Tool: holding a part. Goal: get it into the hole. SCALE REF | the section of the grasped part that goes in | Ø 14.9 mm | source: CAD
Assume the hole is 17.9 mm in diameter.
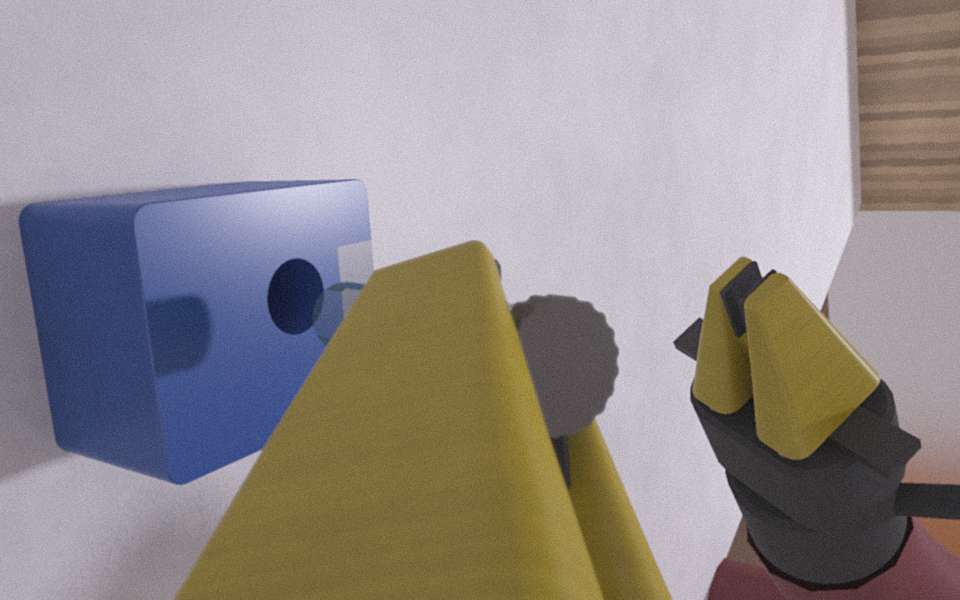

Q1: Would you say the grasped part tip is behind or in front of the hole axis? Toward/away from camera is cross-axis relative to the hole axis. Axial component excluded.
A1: in front

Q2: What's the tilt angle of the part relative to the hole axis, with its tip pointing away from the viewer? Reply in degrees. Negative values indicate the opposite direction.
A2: 26

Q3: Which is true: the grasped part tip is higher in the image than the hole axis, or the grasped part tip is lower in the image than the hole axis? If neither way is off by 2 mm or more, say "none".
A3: lower

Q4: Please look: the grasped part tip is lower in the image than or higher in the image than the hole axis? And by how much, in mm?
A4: lower, 3.4 mm

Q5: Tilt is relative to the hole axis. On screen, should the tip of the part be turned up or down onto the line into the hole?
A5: down

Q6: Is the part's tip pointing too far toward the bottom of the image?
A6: No
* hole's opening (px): (296, 296)
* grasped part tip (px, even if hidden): (344, 316)
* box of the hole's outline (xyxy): [267, 258, 324, 334]
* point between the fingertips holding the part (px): (479, 318)
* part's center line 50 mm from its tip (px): (461, 343)
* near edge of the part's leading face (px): (314, 313)
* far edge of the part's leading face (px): (373, 319)
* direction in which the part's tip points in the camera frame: [-0.51, -0.07, 0.86]
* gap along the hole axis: 21.1 mm
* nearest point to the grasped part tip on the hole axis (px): (365, 302)
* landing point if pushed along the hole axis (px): (275, 309)
